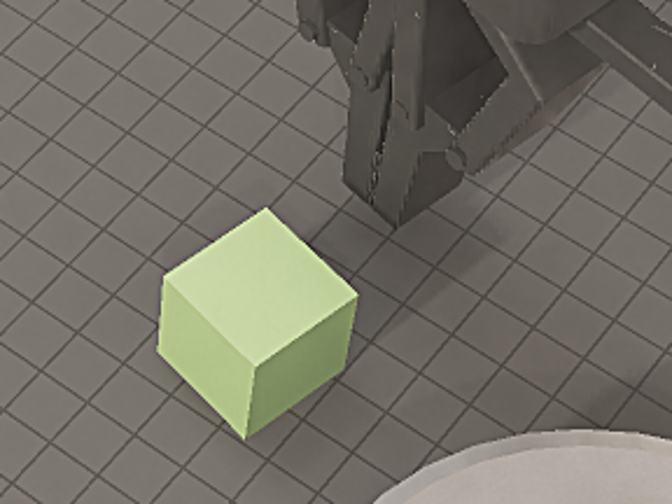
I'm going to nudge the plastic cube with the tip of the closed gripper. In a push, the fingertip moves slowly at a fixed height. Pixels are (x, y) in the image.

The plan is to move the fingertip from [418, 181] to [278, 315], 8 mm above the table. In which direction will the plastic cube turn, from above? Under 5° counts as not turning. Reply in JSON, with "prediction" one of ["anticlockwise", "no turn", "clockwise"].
{"prediction": "no turn"}
